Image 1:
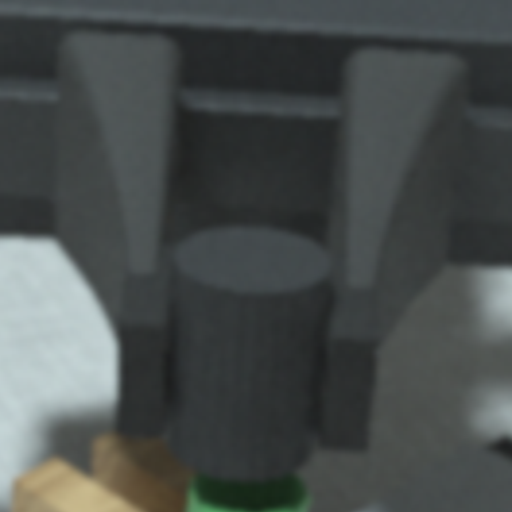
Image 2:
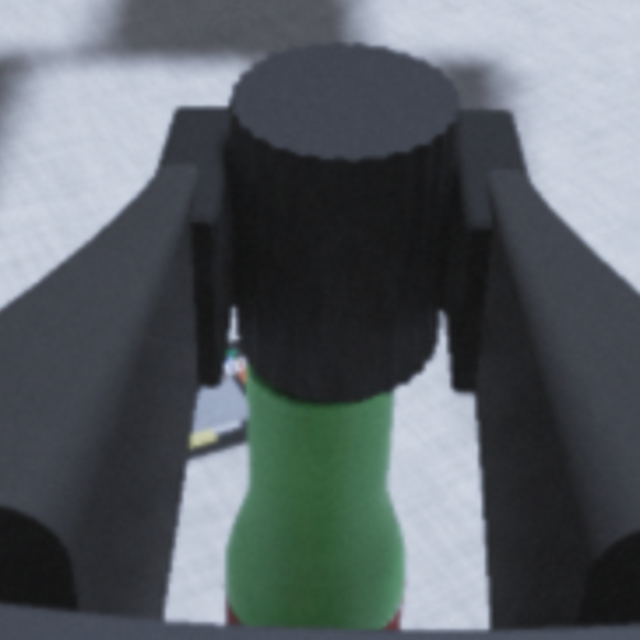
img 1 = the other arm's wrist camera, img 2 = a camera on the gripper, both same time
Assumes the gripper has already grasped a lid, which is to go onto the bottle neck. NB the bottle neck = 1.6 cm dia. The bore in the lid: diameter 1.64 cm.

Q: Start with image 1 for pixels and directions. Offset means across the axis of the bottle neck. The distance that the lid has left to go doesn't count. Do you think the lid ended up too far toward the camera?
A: No

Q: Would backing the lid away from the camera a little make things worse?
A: Yes

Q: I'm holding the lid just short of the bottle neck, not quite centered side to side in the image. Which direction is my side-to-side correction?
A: Rightward.

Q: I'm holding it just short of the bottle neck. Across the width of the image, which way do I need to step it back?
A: To the right.

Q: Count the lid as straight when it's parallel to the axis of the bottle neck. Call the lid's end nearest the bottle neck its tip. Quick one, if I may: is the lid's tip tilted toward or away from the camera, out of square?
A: Toward
